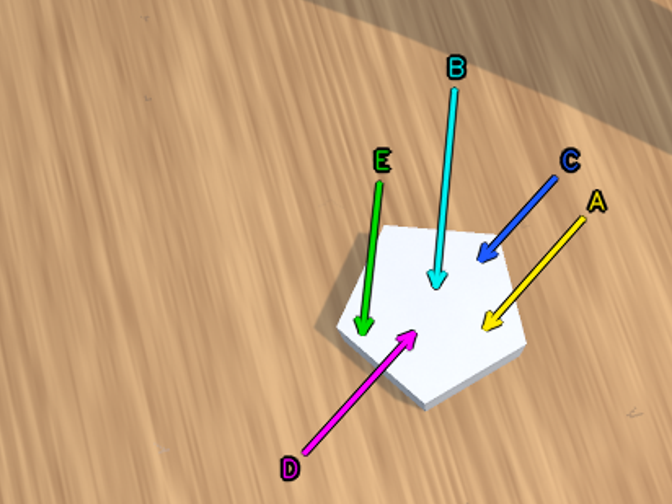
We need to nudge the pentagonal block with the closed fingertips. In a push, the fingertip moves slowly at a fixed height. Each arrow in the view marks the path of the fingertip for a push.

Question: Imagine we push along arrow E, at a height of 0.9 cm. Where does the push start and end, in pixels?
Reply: From (379, 183) to (362, 332)

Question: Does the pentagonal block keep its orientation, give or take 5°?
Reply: No.
